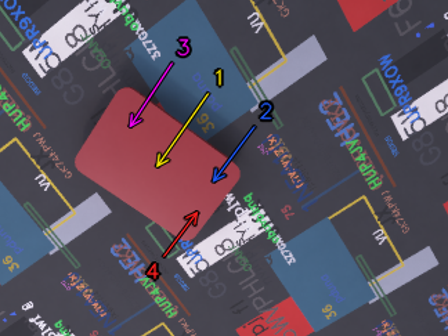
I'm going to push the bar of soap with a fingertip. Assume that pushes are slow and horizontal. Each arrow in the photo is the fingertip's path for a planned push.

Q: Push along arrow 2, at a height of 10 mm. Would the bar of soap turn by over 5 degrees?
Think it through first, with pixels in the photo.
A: The push goes from (254, 126) to (213, 180).
In the photo, it goes mostly down.
The center of mass is at (157, 164).
The push's line passes right of the center of mass.
Pushing down, right of the center of mass, turns it clockwise.
Answer: Yes.
